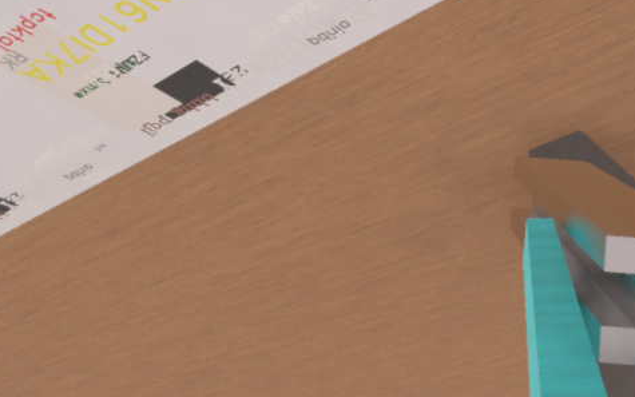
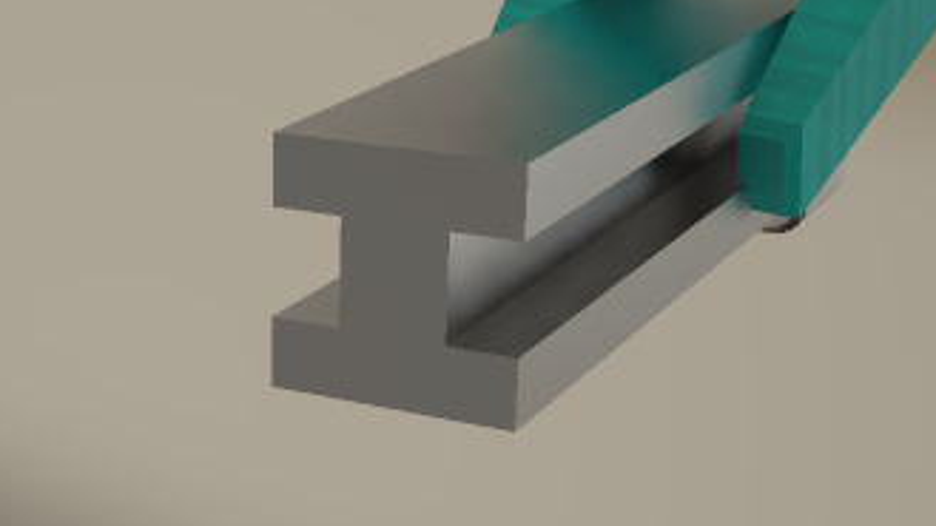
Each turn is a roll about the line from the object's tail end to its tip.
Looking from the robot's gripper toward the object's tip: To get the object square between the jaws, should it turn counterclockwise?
Yes
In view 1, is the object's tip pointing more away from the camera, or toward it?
Away
